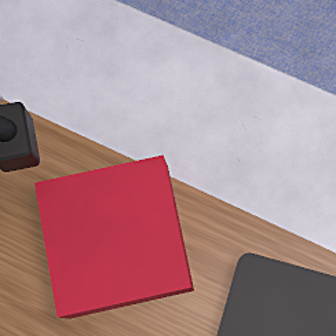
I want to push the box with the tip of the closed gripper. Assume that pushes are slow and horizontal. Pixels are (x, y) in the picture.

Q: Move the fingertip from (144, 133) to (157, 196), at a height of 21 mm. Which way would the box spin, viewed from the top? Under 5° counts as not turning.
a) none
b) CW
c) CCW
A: b
